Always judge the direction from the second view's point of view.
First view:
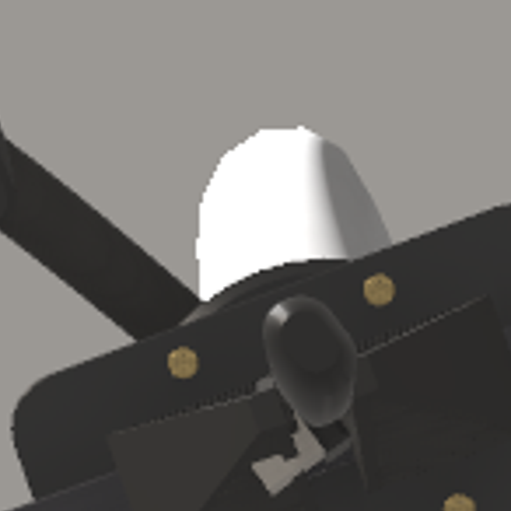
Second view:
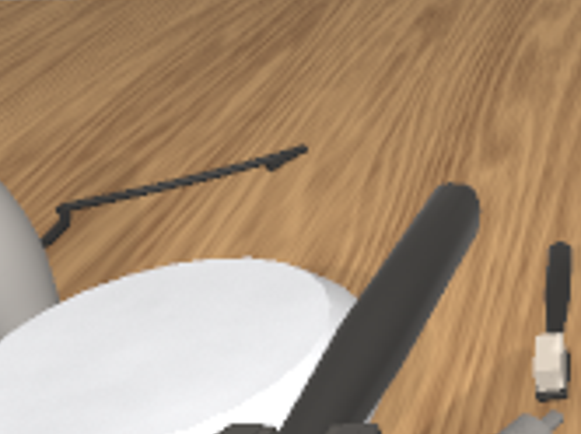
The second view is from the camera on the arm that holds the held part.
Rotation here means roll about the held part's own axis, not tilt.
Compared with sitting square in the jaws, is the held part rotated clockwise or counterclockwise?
Clockwise
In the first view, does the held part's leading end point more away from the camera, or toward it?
Toward
